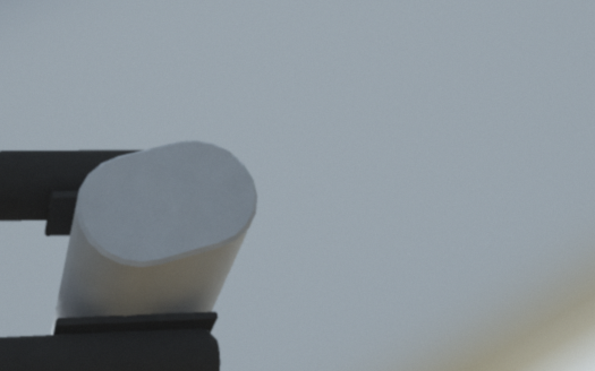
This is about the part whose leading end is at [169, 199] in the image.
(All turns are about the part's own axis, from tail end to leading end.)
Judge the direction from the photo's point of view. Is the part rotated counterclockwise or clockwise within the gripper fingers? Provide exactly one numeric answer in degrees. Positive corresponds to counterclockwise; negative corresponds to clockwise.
15
